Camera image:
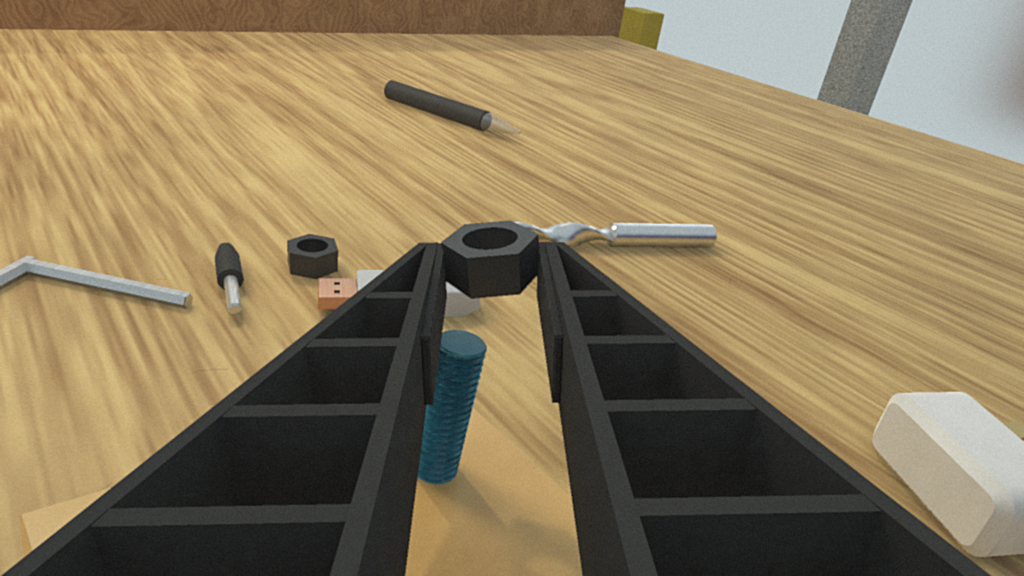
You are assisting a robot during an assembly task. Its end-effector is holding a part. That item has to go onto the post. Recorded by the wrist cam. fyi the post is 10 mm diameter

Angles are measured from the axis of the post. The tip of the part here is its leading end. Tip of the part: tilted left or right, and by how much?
Right by 15°
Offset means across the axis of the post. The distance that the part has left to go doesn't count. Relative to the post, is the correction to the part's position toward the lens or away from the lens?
Toward the lens
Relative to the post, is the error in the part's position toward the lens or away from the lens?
Away from the lens
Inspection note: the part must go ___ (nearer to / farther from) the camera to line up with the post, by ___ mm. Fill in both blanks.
Nearer to, 8.1 mm
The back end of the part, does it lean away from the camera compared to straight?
No
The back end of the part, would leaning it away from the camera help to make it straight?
Yes
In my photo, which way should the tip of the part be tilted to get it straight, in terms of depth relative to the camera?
Toward the camera
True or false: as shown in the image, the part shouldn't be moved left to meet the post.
False
